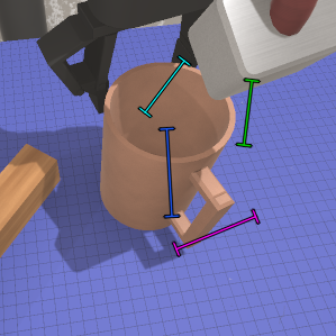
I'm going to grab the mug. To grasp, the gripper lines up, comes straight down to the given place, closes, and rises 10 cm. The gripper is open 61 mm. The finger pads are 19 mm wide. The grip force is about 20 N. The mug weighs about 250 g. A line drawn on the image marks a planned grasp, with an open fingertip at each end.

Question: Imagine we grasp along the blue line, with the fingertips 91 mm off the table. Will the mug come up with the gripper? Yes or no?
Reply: Yes
